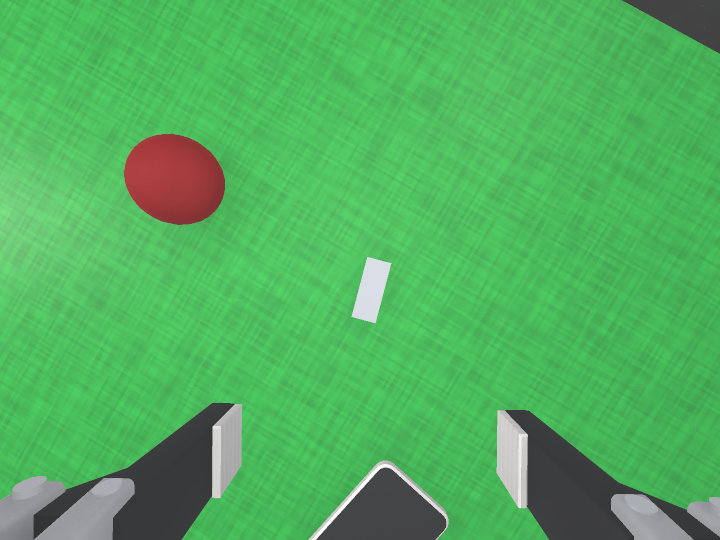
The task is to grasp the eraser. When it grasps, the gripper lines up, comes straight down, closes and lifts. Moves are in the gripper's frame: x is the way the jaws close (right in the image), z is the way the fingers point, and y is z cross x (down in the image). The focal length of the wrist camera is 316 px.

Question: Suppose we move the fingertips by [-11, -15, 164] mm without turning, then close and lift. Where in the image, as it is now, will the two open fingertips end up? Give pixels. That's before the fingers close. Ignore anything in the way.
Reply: [307, 316] and [405, 317]

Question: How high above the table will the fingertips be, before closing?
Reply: 6 mm

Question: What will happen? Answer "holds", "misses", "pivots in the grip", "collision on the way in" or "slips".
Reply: holds

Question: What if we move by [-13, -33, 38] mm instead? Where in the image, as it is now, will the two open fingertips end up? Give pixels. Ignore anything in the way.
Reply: [247, 317] and [432, 320]

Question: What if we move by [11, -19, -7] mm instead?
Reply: [268, 386] and [543, 392]
